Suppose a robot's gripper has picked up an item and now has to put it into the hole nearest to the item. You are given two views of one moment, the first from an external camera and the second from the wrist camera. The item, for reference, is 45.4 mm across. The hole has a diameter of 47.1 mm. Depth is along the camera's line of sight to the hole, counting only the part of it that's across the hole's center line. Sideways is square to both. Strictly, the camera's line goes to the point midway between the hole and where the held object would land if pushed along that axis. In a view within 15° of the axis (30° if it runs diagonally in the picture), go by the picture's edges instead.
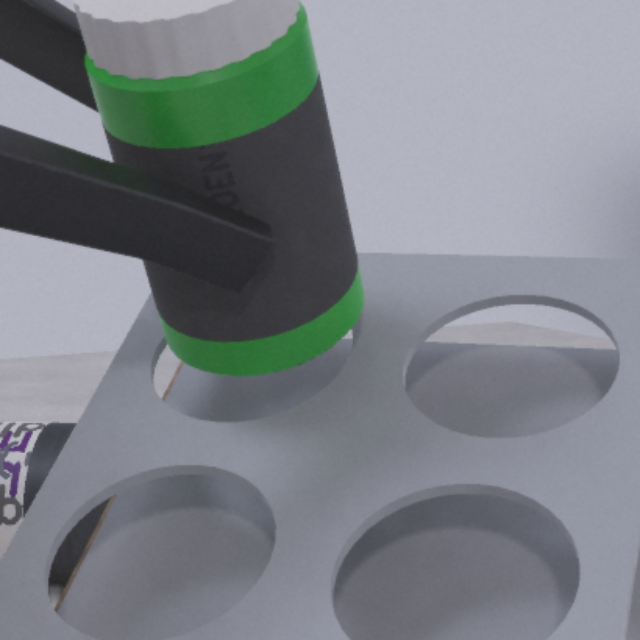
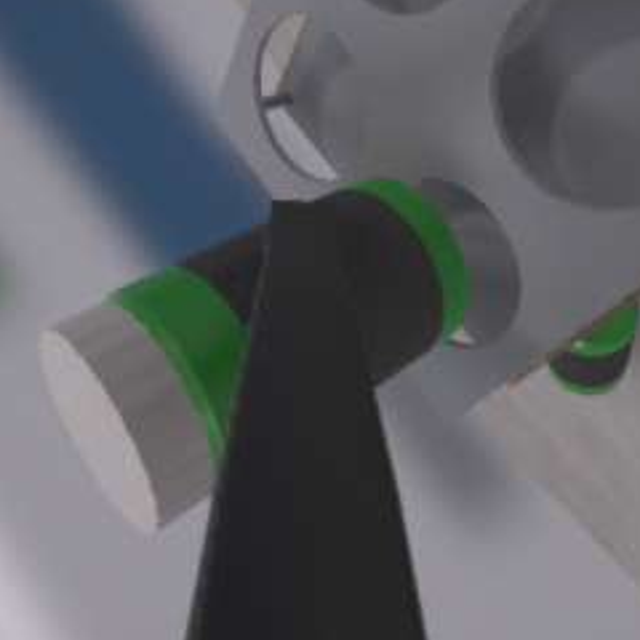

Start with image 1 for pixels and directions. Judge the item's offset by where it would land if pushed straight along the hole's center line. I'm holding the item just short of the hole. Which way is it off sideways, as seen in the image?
Right.
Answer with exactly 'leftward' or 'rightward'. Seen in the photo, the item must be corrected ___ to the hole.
leftward
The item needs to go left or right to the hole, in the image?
Left
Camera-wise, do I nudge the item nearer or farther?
farther
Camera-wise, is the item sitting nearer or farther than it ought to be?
nearer
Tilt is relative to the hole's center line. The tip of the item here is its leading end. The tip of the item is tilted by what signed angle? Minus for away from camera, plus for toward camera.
+2°
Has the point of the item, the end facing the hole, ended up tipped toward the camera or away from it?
Toward the camera
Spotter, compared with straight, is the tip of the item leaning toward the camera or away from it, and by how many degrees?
Toward the camera, 2°
